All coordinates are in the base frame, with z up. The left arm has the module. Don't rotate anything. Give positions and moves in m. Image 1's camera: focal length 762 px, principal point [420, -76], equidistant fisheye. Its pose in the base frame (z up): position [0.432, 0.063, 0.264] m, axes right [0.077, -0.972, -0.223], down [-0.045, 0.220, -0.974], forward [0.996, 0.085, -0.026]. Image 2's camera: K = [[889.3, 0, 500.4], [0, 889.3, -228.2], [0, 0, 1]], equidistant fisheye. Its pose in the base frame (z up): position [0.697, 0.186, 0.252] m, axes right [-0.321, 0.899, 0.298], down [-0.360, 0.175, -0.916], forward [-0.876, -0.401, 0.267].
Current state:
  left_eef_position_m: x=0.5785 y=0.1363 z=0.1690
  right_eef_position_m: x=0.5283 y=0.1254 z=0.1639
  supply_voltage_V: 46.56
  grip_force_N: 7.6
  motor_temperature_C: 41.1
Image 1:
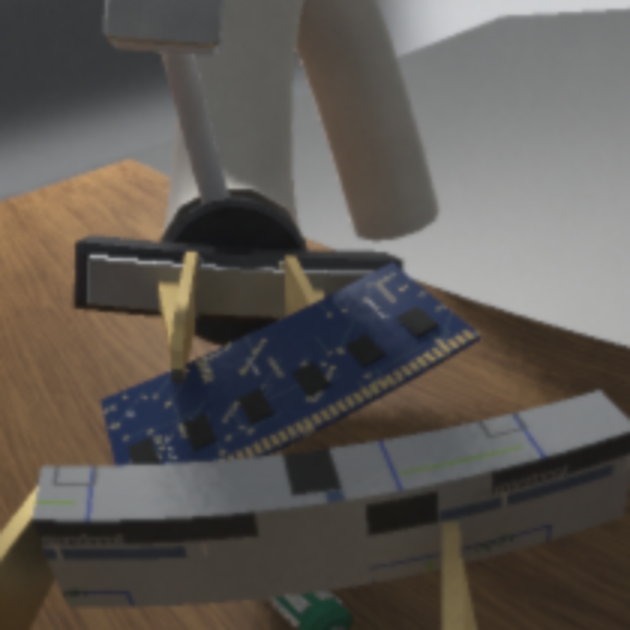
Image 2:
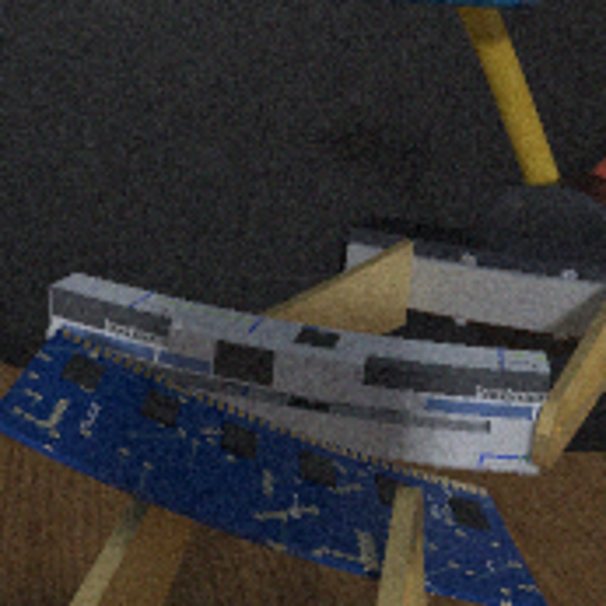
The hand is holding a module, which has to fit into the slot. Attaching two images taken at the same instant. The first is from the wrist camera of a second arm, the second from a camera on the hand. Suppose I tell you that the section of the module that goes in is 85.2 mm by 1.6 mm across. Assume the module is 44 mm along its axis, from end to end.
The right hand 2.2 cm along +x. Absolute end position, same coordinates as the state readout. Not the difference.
x=0.5503 y=0.1254 z=0.1639
